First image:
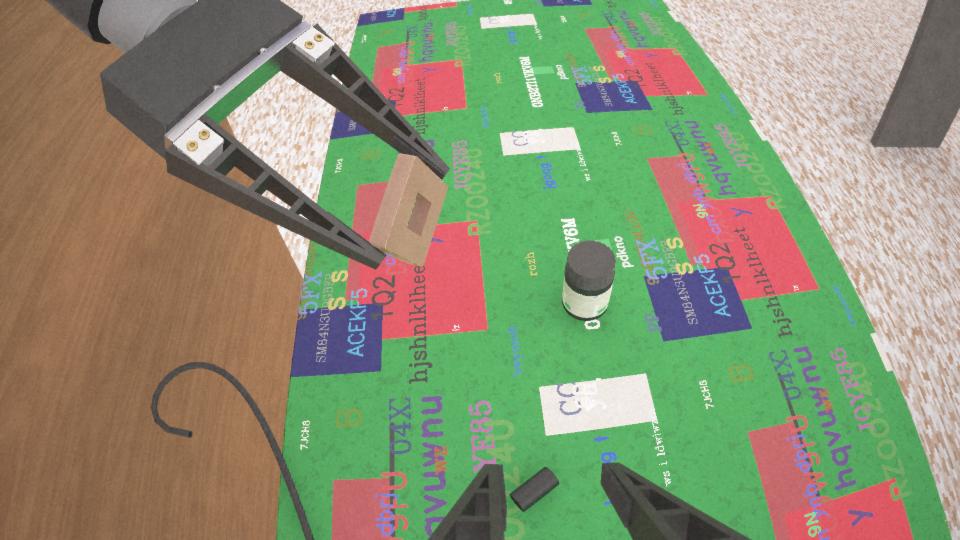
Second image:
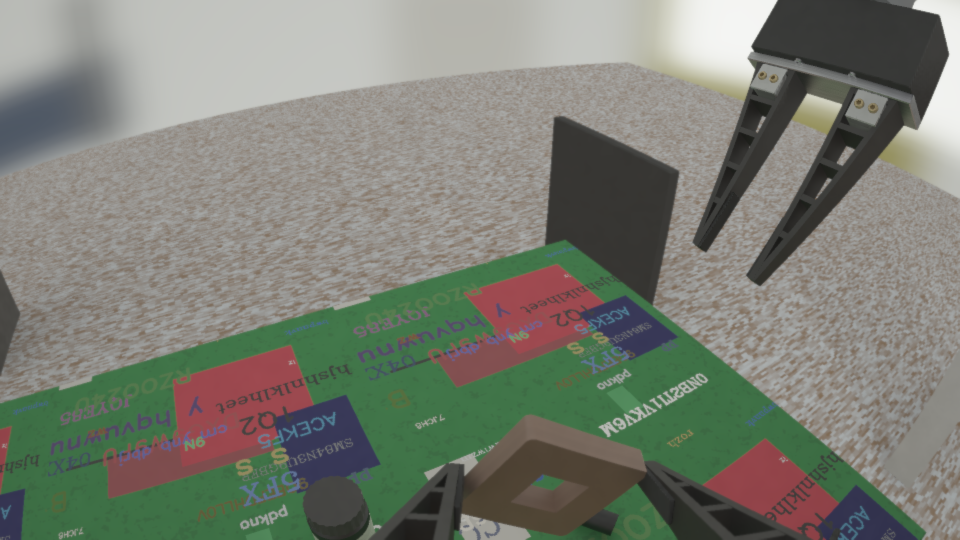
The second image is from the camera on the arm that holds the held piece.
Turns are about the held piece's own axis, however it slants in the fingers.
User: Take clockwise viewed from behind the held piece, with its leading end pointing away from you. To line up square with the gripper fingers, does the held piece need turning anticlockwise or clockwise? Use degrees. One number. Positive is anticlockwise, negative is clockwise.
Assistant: 29
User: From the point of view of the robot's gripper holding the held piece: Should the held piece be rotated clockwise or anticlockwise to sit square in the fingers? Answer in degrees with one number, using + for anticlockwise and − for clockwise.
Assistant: 29
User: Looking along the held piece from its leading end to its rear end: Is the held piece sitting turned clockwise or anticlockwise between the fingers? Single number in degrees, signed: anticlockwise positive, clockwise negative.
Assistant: 29
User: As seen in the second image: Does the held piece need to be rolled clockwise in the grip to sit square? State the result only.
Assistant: No
